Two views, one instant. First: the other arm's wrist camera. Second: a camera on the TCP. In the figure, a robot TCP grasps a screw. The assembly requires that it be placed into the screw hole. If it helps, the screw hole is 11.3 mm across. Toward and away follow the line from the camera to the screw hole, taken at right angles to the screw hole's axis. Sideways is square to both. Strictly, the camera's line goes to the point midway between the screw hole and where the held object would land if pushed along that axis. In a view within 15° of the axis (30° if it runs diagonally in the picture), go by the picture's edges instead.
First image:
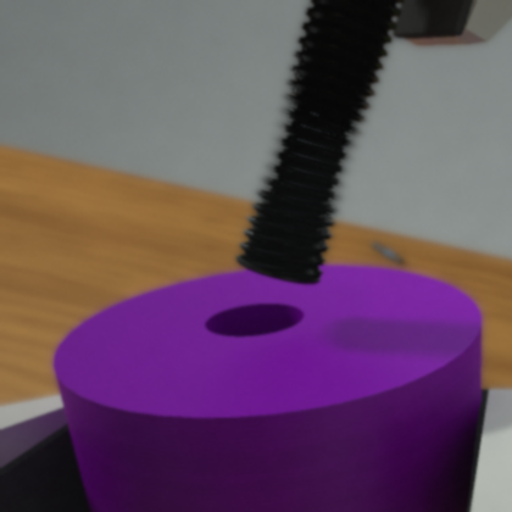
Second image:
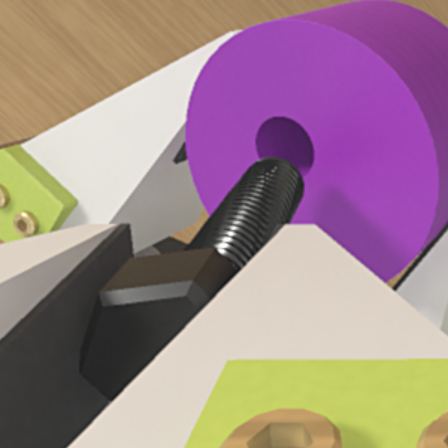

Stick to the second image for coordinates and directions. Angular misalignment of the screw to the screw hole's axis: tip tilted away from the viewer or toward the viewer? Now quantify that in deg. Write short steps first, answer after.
Tip at (274, 184)
30 mm back along its center line: (216, 275)
If it were straight, that would be at (131, 268)
The difference has a component of 55.5 px toward the viewer
At about 6.0 px/mm, that's 55.5 / 6.0 = 9.2 mm
Its tail end leans asin(9.2 / 30) = 18° that way, so its tip points away from the viewer
=> 18° away
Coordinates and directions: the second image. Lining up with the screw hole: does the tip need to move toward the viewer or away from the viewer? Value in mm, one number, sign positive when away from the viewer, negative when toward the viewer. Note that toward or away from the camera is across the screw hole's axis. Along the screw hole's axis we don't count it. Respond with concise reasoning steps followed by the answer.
The second image: tip at (274, 184), screw hole at (284, 148)
The first image: tip at (278, 272), screw hole at (256, 318)
Let g be the gap along the axis, d the offset away from the second image's camera, and s the offset downward in the second image
s ≈ 4.3 mm
In the second image it looks 4.0 mm out along the axis: 0.62 g + 0.78 d - 0.02 s = 4.0
In the first image it looks 5.2 mm out along the axis: 0.94 g - 0.24 d - 0.25 s = 5.2
Solving: g = 6.7 mm, d = -0.1 mm
=> +0.1
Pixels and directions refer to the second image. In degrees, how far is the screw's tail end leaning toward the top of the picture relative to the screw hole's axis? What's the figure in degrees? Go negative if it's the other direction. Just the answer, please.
-11
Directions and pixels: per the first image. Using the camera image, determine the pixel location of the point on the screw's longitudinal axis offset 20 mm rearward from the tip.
(325, 109)
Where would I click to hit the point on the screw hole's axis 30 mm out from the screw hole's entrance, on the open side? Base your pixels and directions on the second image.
(153, 217)
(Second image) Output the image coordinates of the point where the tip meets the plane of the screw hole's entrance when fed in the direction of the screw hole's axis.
(297, 171)
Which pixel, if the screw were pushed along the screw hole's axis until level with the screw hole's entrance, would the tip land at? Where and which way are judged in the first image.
(284, 324)
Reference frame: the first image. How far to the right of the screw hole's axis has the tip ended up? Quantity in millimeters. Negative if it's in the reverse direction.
+3.1
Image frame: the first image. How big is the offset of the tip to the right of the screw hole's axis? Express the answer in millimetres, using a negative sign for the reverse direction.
+3.1
